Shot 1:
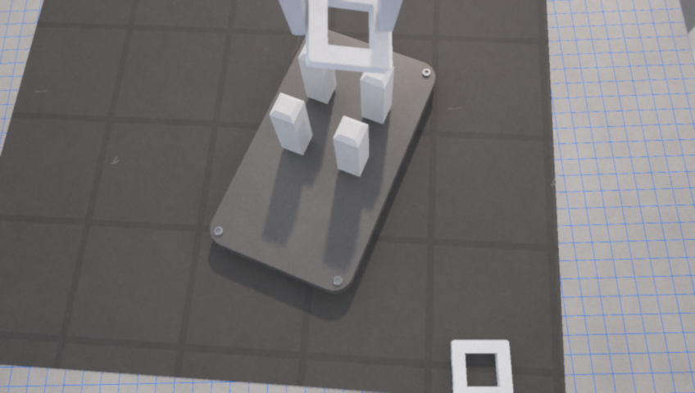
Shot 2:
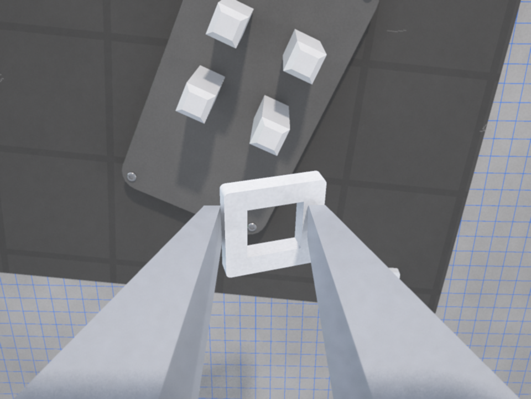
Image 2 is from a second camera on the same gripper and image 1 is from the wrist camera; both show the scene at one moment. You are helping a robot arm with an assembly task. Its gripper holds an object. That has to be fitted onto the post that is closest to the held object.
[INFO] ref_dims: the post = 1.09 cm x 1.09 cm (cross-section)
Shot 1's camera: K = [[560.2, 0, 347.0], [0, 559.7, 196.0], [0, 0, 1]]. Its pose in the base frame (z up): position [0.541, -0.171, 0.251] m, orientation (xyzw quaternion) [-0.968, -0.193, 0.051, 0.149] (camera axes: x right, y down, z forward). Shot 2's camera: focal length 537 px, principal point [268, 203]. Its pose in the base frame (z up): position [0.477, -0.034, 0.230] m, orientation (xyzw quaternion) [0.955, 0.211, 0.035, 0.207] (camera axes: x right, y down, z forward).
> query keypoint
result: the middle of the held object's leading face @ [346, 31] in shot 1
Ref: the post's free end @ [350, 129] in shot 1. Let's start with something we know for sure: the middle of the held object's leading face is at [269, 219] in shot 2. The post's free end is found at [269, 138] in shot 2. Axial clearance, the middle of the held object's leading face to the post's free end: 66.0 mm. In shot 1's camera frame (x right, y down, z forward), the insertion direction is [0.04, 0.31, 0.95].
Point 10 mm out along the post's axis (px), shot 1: [349, 118]
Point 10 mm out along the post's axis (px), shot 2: [268, 147]
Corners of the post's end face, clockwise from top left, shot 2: [264, 125], [282, 133], [274, 150], [256, 142]
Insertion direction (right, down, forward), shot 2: [0.02, -0.41, 0.91]
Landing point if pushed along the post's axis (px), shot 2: [273, 137]
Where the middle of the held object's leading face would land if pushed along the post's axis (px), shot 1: [353, 128]
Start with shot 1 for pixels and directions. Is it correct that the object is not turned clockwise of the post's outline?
Yes
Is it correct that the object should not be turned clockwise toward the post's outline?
No
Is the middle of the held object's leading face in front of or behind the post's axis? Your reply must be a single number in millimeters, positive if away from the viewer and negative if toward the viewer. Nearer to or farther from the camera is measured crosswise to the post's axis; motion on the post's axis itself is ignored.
0.2
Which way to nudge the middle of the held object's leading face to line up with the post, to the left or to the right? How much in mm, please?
Left, 1.3 mm
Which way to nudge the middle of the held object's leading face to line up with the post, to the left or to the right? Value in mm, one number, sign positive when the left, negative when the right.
1.3
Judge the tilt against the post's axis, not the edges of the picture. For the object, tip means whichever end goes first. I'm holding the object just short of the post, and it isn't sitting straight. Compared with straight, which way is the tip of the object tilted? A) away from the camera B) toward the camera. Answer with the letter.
A
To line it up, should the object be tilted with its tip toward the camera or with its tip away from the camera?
Tilt it 10° with its tip toward the camera.
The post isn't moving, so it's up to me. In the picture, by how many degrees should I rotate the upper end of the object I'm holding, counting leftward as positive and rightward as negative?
18°
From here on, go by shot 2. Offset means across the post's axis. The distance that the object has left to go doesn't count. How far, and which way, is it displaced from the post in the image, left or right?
1.2 mm right
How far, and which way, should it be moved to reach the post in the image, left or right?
1.2 mm left
